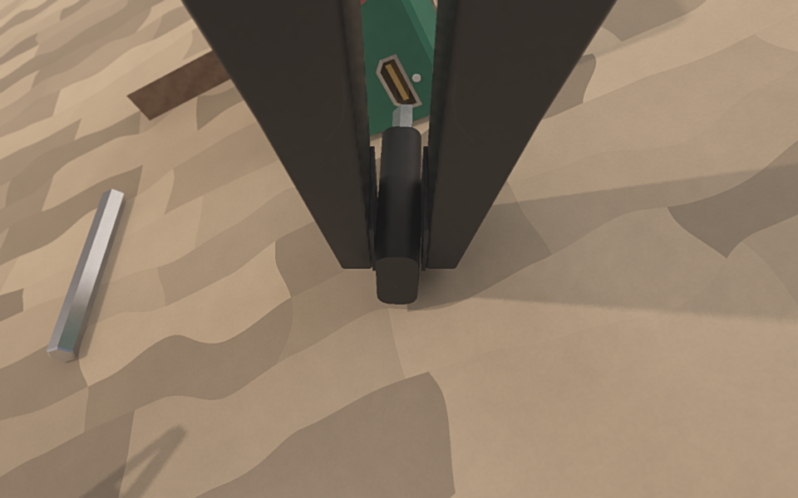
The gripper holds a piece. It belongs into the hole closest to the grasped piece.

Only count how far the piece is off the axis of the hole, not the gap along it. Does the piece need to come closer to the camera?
Yes.

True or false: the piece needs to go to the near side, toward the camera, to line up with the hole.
True

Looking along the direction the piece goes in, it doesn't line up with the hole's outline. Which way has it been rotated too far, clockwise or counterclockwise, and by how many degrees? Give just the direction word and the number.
clockwise 24

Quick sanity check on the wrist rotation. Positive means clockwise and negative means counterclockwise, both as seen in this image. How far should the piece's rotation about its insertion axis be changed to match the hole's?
-24°

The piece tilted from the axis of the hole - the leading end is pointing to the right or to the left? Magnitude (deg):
Right, 1°

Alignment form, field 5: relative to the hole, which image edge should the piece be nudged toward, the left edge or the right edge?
Left edge

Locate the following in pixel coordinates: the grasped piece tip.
[402, 127]

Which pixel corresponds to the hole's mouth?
[397, 84]

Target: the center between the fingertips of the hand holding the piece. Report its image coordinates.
[398, 232]

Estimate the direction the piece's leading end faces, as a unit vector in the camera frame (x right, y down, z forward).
[0.03, -0.78, 0.63]

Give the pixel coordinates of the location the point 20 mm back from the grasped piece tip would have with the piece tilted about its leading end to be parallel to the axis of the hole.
[401, 187]

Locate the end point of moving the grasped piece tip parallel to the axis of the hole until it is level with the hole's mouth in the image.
[403, 95]

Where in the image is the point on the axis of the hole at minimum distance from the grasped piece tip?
[396, 116]
